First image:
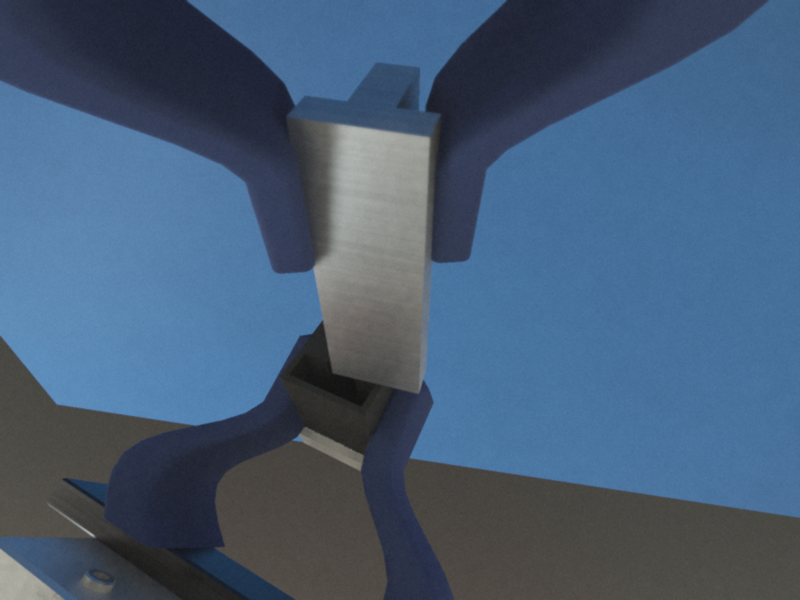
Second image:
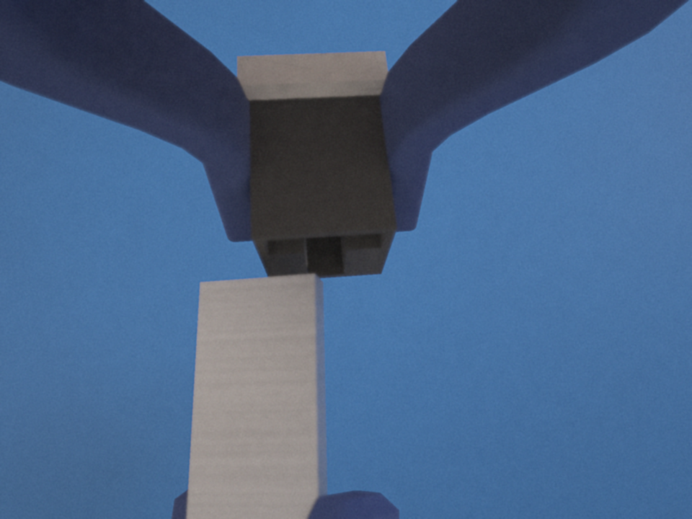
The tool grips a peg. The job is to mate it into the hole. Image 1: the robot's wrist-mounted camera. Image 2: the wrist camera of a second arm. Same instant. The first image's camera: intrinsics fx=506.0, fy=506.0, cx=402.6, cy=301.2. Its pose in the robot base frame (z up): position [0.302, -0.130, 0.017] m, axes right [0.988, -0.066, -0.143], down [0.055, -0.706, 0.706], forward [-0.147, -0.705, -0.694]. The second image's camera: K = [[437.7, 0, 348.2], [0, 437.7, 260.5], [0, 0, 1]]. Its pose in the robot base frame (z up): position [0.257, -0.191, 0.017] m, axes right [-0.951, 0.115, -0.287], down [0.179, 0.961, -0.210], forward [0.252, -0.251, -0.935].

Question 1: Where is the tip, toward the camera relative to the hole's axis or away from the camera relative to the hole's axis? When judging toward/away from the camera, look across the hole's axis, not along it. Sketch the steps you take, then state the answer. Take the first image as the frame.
The first image: tip at x=388, y=348, hole at x=346, y=356
The second image: tip at x=275, y=289, hole at x=325, y=258
Let g be the gap along the axis, d the offset away from the first image's camera, and s the offset to the right in the first image
s ≈ 8.2 mm
In the first image it looks -0.8 mm out along the axis: 0.57 g + 0.82 d - 0.06 s = -0.8
In the second image it looks 4.3 mm out along the axis: 0.94 g + 0.27 d + 0.23 s = 4.3
Solving: g = 3.3 mm, d = -2.7 mm
So: toward
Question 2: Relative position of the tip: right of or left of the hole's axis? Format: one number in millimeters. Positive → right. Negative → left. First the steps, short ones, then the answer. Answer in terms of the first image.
Tip at x=388, y=348, hole at x=346, y=356
Gap along the axis ≈ 3.5 mm
Pushed straight in, it lands at x=389, y=358
Its miss has a component of 41.4 px right
Scale that way ≈ 5.05 px/mm
Offset = 41.4 / 5.05 = 8.2 mm
So: +8.2
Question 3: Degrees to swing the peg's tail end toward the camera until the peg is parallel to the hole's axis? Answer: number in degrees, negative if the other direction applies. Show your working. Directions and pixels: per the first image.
If it were straight, the peg would be seen about 35° from end-on
It's seen about 37° from end-on
Its tail end leans 37 - 35 = 2° away from the camera, so its tip points toward the camera
So: +2
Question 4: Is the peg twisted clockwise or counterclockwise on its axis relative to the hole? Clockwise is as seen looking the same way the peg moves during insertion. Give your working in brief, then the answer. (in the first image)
Across its tip, its midline runs from x=347, y=339 to x=429, y=357
Matched to the hole, that would run from x=351, y=333 to x=426, y=364
So it's rolled about 12° counterclockwise
So: counterclockwise
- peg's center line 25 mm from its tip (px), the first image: x=384, y=251
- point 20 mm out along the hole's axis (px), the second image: x=335, y=394
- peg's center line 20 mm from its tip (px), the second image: x=274, y=426
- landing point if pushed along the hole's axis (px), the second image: x=274, y=269
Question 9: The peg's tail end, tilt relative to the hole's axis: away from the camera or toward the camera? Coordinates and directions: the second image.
away
